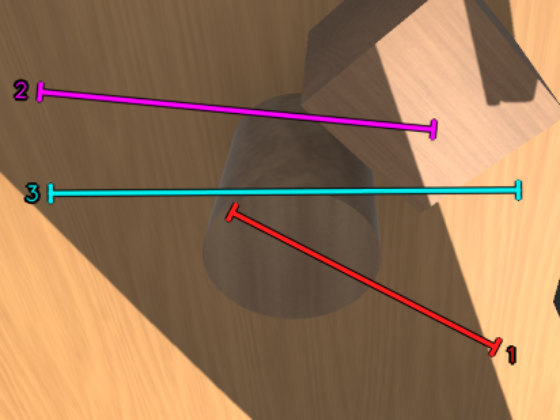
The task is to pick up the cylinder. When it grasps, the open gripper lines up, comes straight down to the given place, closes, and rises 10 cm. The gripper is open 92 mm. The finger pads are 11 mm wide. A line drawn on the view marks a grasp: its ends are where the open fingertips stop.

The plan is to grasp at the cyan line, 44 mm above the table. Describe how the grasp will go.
The fingers miss it, and close on air.
